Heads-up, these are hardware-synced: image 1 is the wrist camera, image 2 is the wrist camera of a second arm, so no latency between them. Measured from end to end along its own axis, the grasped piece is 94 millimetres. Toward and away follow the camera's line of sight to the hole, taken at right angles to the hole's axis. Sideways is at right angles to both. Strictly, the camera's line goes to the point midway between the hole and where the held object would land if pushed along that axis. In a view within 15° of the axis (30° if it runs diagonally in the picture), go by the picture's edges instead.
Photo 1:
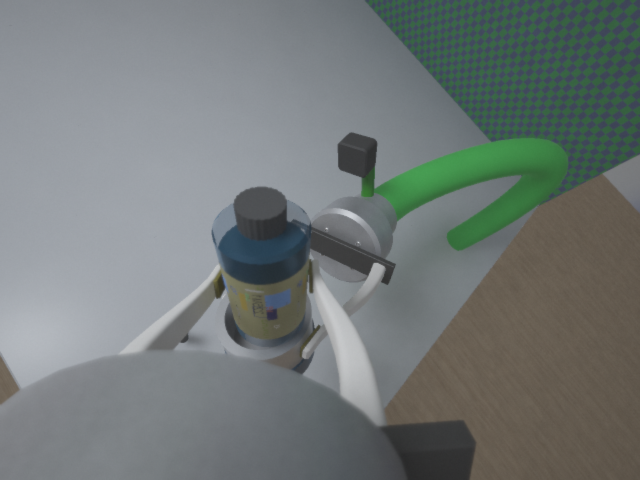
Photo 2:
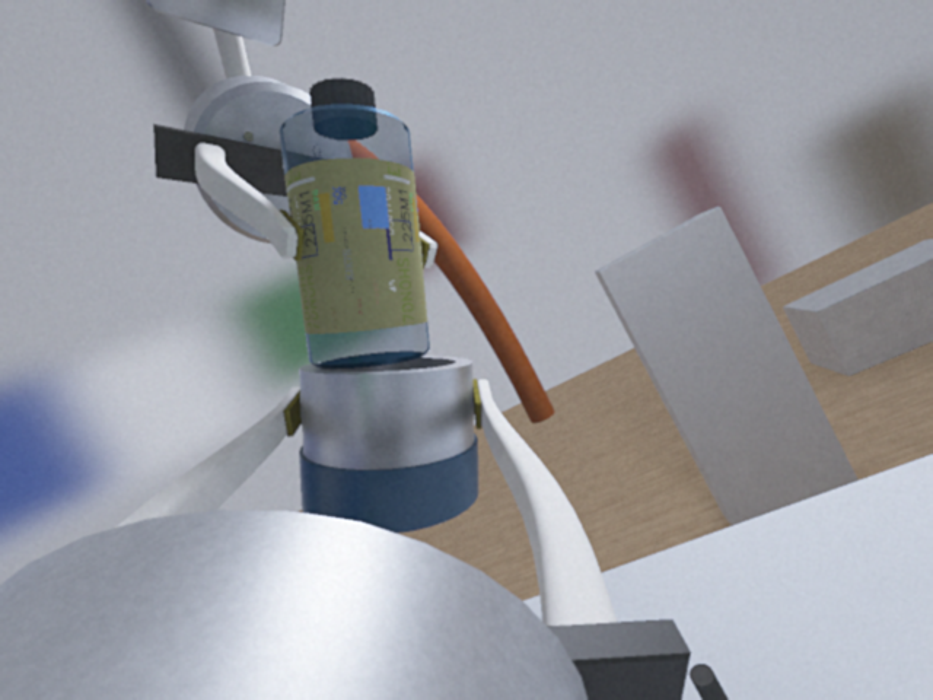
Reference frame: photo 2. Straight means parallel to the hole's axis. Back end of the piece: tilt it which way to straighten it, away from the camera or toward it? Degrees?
Away from the camera, 2°

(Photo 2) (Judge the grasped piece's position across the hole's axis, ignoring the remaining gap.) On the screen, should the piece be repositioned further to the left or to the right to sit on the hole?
It should be repositioned further to the right.

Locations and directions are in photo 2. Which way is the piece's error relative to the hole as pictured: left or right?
Left

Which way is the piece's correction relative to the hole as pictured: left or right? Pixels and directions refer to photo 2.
Right

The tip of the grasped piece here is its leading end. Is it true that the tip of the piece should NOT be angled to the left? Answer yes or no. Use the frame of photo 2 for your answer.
no

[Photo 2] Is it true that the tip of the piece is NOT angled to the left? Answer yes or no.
yes

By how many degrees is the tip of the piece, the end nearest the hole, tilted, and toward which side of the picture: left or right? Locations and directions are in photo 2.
4° to the right
